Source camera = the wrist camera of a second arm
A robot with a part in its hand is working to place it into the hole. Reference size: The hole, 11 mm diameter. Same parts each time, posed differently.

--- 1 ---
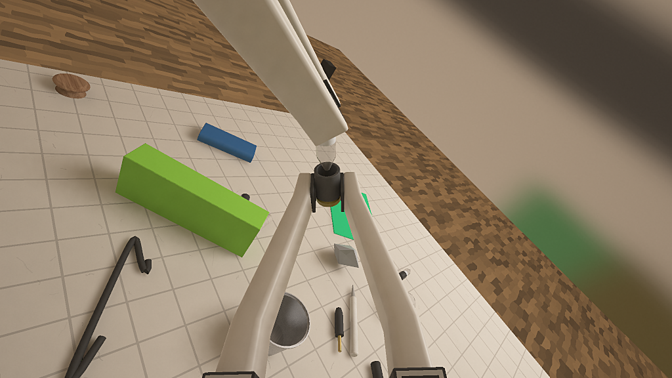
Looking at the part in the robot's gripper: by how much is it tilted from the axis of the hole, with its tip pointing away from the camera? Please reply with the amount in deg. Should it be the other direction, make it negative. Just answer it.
0

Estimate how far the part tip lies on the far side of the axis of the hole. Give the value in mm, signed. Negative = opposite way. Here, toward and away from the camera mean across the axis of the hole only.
0

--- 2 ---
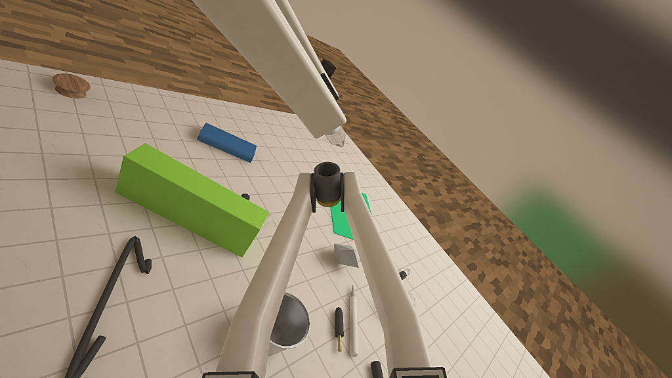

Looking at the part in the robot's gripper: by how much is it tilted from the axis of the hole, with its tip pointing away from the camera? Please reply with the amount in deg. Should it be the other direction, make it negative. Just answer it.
21

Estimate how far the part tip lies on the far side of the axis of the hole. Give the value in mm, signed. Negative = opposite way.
18

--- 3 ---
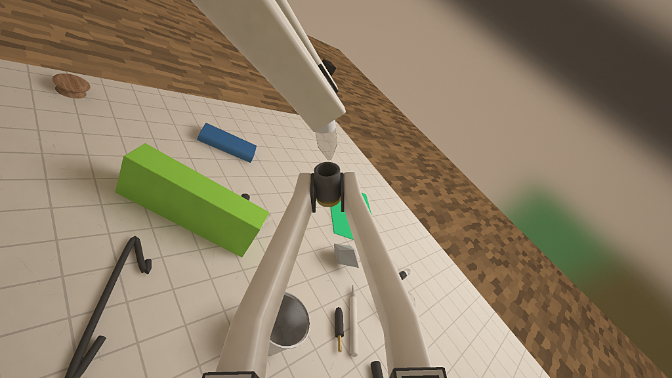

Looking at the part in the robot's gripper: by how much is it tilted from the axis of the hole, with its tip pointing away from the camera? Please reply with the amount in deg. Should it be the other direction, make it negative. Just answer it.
-1

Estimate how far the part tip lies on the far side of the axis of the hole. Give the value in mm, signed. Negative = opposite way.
0

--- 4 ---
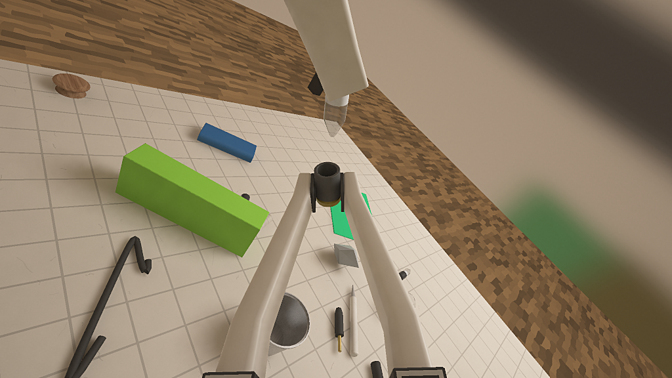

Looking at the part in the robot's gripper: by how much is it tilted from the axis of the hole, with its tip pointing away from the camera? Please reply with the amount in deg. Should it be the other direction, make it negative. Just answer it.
1

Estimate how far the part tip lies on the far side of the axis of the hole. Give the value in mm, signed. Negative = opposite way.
-2

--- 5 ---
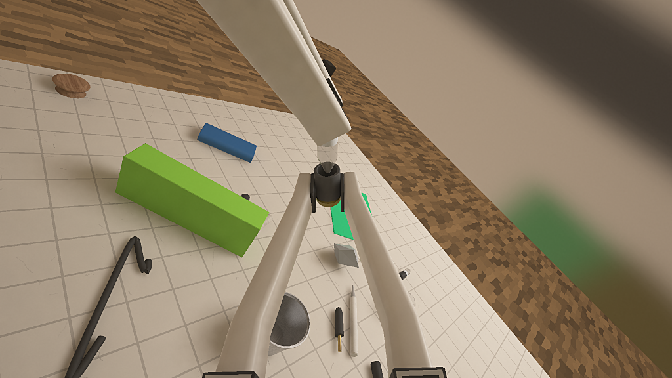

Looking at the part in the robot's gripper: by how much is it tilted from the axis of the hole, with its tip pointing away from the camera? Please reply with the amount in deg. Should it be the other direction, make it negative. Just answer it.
-2

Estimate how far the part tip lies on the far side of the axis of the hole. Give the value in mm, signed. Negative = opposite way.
-4

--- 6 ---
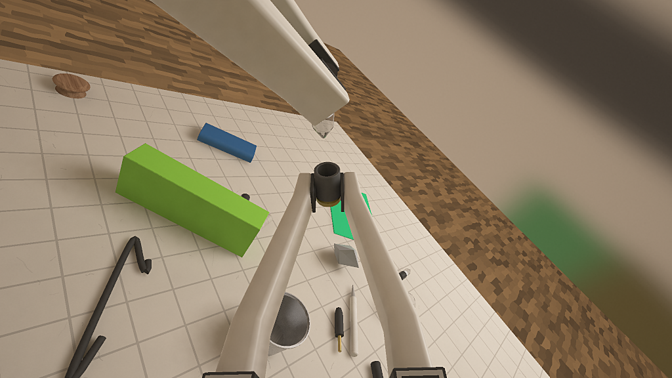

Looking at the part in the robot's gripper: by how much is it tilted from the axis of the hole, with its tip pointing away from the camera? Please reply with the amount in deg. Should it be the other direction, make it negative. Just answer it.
20

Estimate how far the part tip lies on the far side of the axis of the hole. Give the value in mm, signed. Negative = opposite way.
-2

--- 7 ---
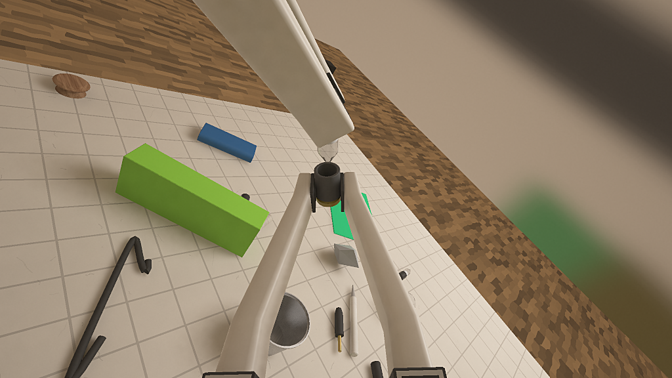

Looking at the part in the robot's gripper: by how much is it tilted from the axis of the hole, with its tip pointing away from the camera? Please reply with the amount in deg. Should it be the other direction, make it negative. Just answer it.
14

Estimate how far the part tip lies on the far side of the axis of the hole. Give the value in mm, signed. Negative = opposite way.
-4

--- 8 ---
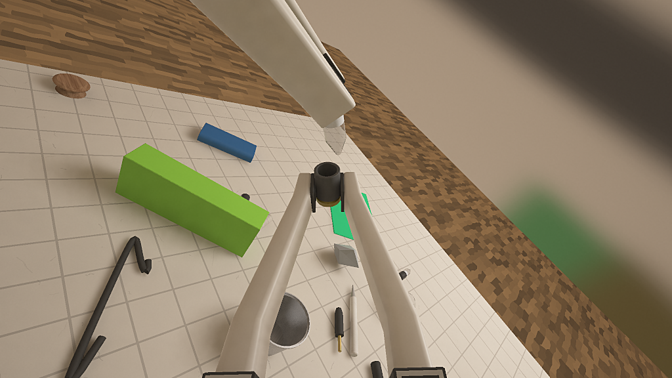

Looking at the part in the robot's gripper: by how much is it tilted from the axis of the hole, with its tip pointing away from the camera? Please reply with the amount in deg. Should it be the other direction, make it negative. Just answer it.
2

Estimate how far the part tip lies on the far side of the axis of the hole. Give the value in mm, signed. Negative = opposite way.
-4
